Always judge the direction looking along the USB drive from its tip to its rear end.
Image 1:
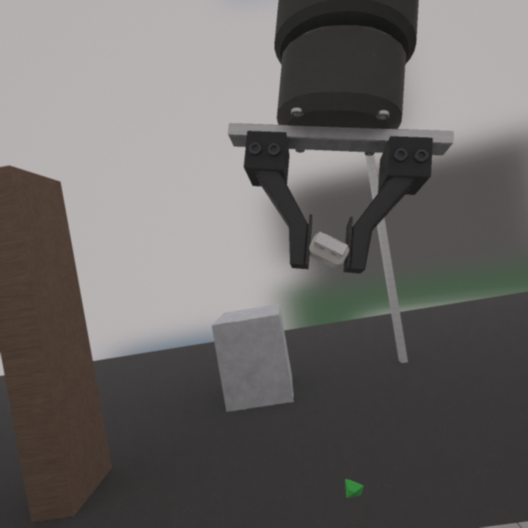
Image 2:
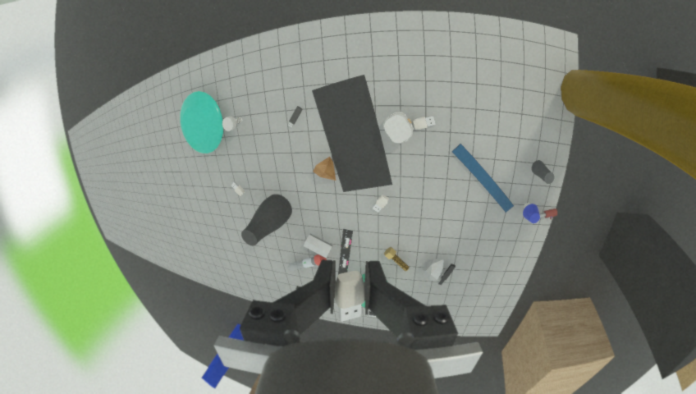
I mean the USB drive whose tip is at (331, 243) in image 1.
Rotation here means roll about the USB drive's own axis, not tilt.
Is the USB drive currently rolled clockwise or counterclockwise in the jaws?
clockwise

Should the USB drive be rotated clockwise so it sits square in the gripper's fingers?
no
